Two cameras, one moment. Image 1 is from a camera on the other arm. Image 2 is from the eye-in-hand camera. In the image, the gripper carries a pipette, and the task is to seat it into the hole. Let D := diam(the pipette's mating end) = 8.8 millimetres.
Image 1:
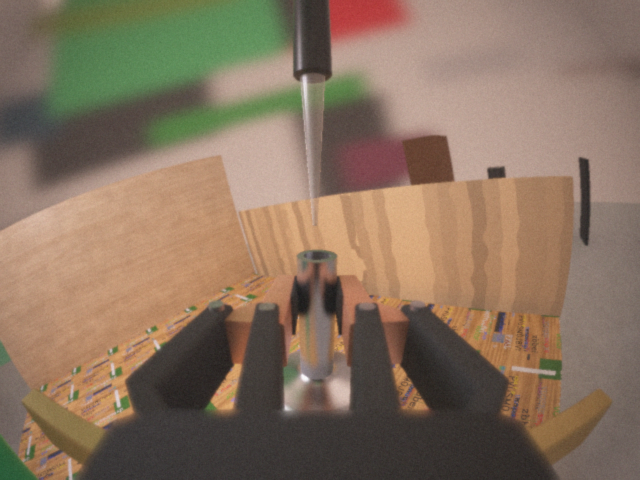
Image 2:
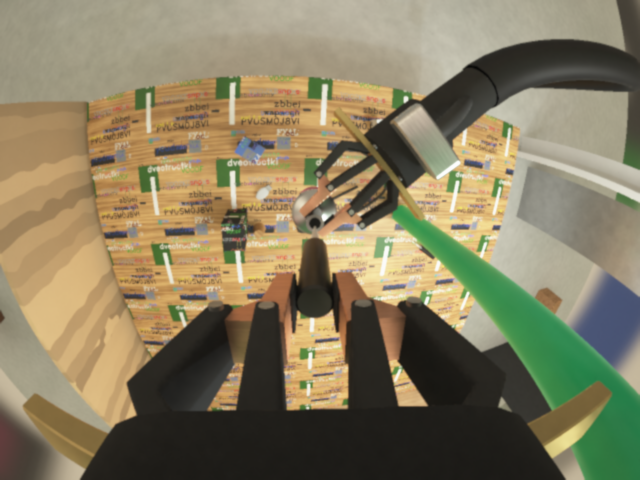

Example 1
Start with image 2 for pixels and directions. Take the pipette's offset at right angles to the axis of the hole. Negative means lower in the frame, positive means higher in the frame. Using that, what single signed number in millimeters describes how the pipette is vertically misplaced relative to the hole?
-1 mm
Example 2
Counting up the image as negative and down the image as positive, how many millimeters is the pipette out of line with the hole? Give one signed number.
+1 mm
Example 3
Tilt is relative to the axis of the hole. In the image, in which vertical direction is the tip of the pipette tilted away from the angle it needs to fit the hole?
Up
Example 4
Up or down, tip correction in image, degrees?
Down 2°
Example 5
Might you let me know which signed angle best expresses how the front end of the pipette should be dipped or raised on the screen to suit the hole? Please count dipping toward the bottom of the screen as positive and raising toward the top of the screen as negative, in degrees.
+2°
